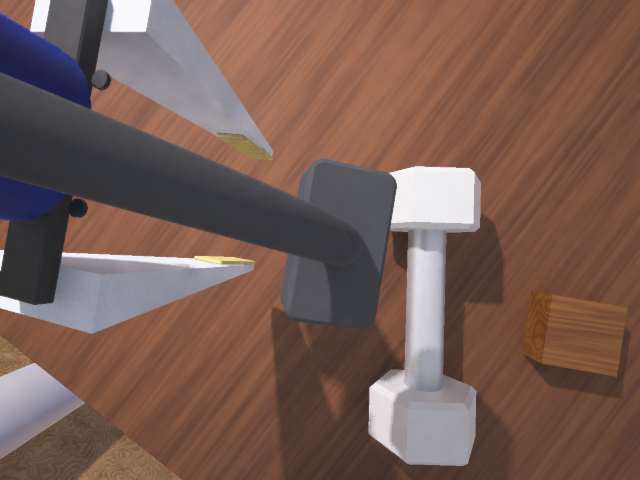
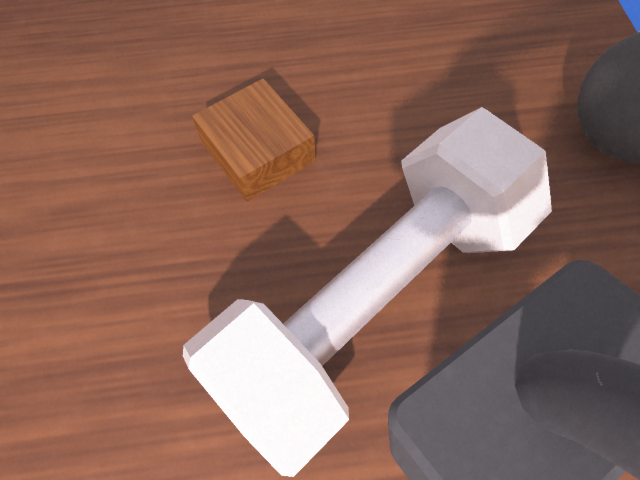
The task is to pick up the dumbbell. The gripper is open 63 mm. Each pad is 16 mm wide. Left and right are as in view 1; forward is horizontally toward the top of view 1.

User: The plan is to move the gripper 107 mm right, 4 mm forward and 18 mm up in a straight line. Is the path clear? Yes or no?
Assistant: Yes
